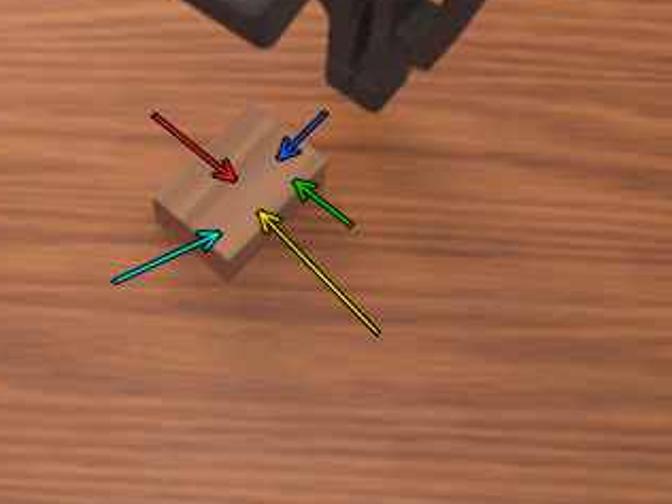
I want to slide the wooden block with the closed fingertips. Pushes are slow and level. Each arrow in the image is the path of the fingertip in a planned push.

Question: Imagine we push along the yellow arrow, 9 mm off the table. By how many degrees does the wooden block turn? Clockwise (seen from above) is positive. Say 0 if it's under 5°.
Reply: 0
